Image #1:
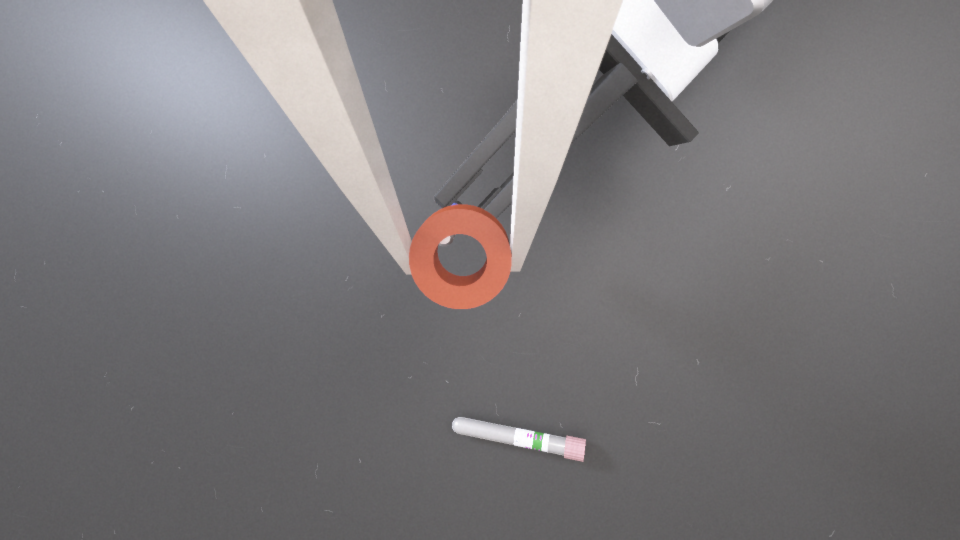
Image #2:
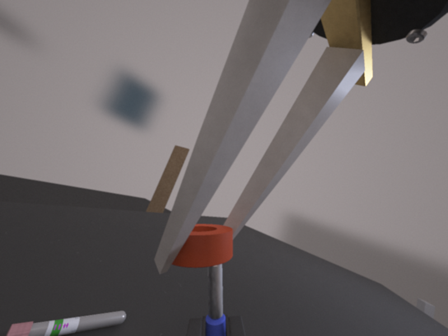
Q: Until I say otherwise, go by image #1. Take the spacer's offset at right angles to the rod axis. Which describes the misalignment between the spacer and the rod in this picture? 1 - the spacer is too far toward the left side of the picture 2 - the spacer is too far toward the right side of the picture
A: 2

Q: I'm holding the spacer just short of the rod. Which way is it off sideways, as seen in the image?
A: Right.

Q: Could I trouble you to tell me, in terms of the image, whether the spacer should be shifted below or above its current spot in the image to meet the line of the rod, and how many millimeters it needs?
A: Above, 4.4 mm

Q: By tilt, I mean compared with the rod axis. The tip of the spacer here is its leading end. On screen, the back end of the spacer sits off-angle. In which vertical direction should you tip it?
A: Down

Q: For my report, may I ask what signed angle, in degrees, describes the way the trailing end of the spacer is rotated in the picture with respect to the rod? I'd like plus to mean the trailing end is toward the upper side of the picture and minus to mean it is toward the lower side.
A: +2°

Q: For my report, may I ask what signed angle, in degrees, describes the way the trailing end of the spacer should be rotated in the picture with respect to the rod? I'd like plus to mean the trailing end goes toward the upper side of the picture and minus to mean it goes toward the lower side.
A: -2°
